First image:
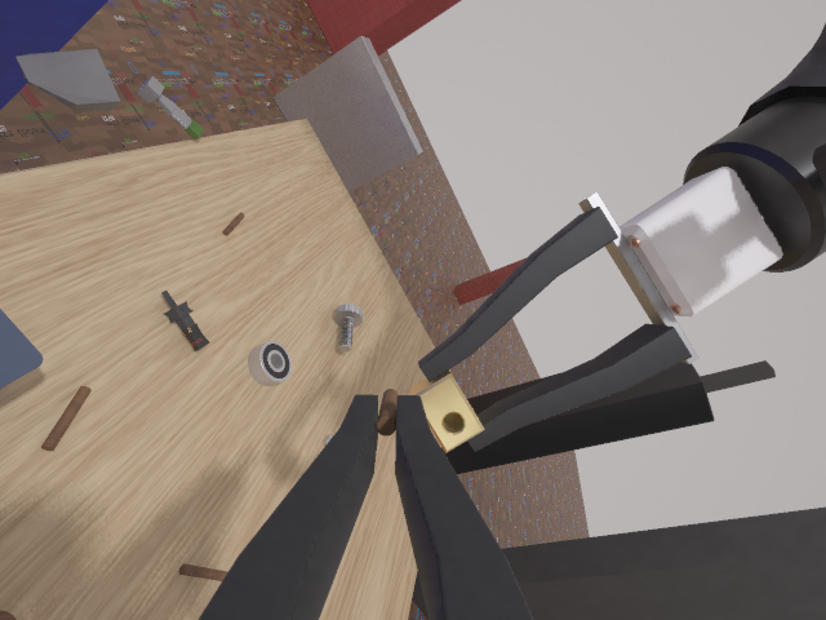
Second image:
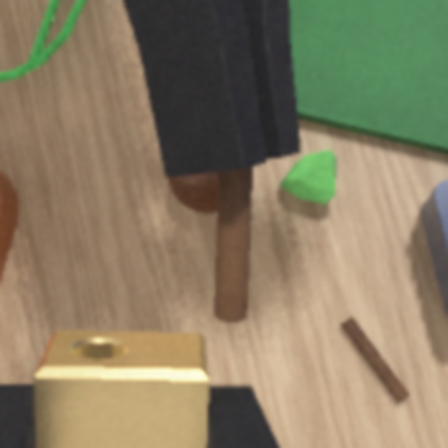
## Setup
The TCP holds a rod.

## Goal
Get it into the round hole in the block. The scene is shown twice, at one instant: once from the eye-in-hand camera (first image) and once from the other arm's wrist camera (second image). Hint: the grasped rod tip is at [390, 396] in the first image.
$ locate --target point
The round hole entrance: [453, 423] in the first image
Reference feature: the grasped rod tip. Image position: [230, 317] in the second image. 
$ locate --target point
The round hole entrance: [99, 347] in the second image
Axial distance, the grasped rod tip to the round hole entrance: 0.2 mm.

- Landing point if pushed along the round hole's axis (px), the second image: [230, 318]
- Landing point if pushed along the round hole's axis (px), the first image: [390, 396]
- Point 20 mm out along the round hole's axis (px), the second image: [98, 236]

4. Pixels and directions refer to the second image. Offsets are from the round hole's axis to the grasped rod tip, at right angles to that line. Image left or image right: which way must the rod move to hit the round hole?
Image left

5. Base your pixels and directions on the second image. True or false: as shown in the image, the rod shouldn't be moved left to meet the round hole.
False
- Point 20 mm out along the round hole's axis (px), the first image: [459, 439]
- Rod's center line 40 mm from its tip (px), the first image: [386, 425]
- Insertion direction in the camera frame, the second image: [-0.02, 0.96, 0.26]

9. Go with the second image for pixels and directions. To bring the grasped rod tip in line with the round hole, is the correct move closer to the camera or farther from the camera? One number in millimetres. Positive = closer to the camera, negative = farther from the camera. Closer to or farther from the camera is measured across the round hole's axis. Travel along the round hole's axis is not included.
+16.5

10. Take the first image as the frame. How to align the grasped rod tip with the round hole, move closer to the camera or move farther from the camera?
Farther

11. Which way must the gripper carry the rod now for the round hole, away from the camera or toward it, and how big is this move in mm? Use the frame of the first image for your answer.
Away from the camera, 15.2 mm.
